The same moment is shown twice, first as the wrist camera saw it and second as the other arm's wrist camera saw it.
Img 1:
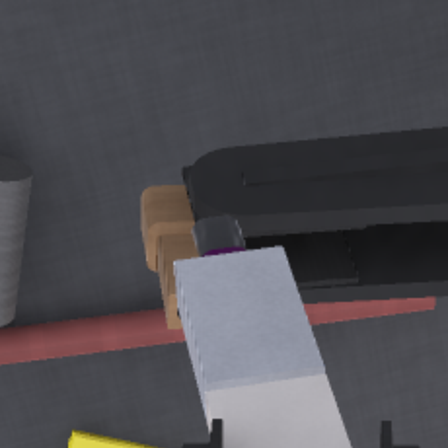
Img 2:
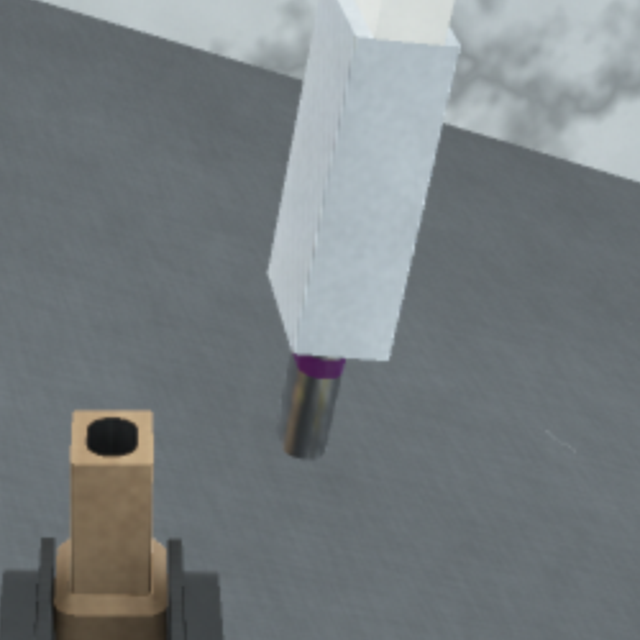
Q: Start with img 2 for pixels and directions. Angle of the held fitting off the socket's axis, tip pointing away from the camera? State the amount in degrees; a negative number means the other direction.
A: 1
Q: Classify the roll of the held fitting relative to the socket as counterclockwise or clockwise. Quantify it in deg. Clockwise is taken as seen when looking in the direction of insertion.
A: Counterclockwise, 5 degrees
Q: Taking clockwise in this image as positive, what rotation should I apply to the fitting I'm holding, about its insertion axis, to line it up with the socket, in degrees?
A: +5°
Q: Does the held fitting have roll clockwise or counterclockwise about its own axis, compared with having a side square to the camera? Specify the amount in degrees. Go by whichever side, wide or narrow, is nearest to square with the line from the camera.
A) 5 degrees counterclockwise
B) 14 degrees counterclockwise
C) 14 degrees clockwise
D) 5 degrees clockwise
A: B
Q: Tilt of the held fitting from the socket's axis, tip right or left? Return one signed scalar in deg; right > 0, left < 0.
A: -7
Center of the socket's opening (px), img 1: x=201, y=310
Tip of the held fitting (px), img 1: x=215, y=227
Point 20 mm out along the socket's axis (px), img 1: x=220, y=408
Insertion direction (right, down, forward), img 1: [-0.16, -0.77, 0.62]
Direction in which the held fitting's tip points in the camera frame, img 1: [-0.20, -0.68, 0.70]
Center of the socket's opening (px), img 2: x=112, y=436
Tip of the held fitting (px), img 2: x=300, y=440
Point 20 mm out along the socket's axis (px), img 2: x=113, y=219
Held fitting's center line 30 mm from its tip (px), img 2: x=369, y=107
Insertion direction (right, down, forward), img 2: [0.00, 0.84, 0.55]
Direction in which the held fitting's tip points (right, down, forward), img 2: [-0.12, 0.82, 0.56]
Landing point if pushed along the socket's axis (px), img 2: x=300, y=444
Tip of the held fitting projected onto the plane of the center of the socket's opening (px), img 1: x=214, y=225
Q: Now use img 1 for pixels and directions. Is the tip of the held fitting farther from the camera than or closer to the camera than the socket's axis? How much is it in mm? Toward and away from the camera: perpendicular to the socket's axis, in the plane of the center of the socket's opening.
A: Closer, 16 mm
